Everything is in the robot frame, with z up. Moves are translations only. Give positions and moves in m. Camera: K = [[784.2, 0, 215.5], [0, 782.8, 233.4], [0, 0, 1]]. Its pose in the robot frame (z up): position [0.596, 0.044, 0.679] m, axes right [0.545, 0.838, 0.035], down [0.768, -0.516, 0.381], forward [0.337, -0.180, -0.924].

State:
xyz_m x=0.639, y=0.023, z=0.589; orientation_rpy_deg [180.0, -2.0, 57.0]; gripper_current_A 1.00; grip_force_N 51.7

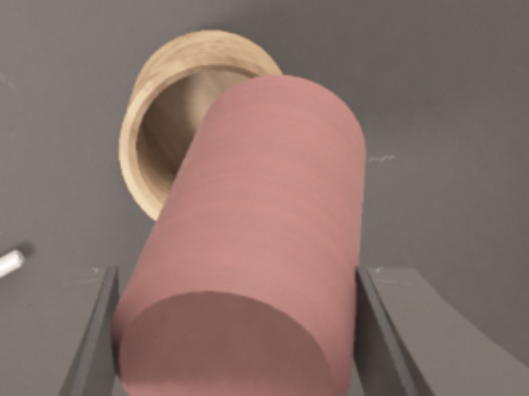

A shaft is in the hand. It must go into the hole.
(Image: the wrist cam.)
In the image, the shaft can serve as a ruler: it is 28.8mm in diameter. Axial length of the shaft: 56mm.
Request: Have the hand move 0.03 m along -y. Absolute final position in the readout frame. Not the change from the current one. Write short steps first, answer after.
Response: Now at x=0.639, y=0.023, z=0.589
Move by x=0.000, y=-0.030, z=0.000
x: 0.639 + 0.000 = 0.639
y: 0.023 - 0.030 = -0.007
z: 0.589 + 0.000 = 0.589
=> x=0.639, y=-0.007, z=0.589
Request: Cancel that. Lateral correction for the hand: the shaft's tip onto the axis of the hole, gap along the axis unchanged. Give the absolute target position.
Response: x=0.635, y=0.012, z=0.589
